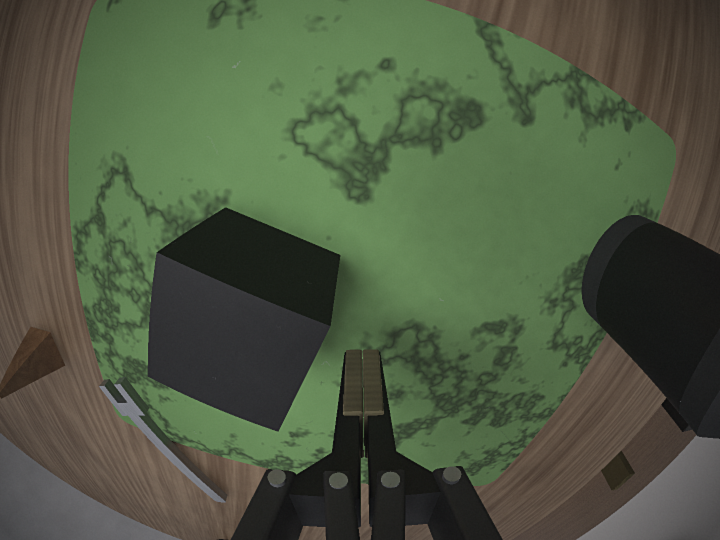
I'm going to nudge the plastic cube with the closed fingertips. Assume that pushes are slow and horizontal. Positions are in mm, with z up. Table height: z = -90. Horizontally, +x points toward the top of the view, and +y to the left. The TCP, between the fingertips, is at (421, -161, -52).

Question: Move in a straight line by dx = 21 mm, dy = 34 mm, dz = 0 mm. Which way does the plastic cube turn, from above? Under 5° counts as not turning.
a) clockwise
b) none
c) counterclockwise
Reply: c

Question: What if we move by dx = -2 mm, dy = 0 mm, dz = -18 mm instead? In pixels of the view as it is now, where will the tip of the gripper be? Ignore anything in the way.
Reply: (362, 351)

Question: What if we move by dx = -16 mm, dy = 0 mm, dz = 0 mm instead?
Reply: (362, 401)

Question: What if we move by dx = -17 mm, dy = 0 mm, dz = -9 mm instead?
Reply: (362, 389)

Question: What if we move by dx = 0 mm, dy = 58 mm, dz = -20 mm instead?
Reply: (236, 340)
